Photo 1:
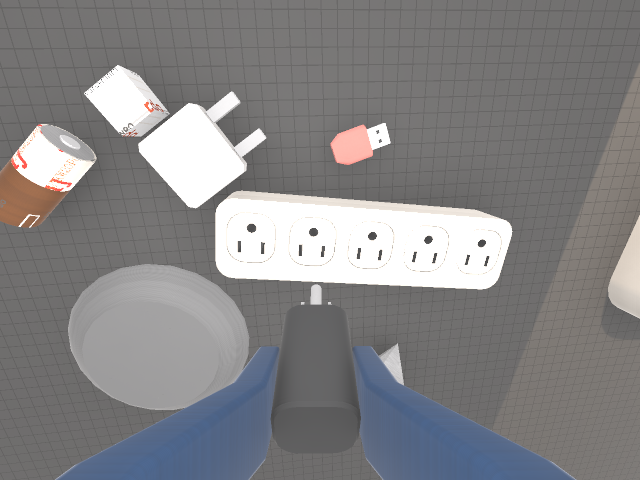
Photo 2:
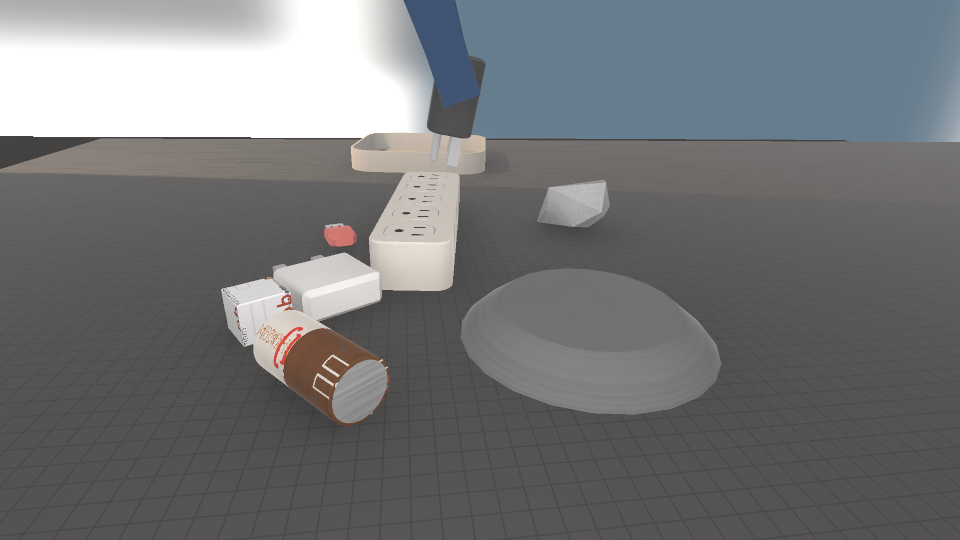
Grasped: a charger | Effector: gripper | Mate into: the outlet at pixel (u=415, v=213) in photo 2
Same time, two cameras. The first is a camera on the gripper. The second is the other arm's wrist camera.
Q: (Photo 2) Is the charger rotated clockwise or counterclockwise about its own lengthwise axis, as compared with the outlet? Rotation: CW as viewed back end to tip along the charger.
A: Counterclockwise

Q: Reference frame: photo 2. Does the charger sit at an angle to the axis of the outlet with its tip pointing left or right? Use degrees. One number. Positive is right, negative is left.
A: -10

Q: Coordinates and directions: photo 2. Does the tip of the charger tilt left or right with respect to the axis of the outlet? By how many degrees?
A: Left, 10°

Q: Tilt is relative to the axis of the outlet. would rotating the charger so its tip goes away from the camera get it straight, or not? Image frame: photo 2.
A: no

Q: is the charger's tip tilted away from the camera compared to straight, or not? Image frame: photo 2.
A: yes
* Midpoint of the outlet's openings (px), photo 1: [312, 242]
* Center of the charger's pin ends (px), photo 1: [316, 298]
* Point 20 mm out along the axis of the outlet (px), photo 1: [315, 255]
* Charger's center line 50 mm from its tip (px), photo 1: [315, 398]
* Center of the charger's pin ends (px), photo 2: [442, 161]
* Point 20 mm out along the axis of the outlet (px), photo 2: [414, 181]
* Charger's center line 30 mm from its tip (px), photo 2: [452, 111]
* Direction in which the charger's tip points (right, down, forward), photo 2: [-0.21, 0.87, 0.45]
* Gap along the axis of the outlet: 32.4 mm
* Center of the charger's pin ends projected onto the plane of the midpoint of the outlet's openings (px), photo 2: [442, 213]
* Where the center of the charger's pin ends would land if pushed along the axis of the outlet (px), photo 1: [311, 270]

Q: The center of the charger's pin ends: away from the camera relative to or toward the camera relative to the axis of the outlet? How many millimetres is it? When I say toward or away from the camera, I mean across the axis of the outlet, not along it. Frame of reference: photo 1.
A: Away, 16.4 mm
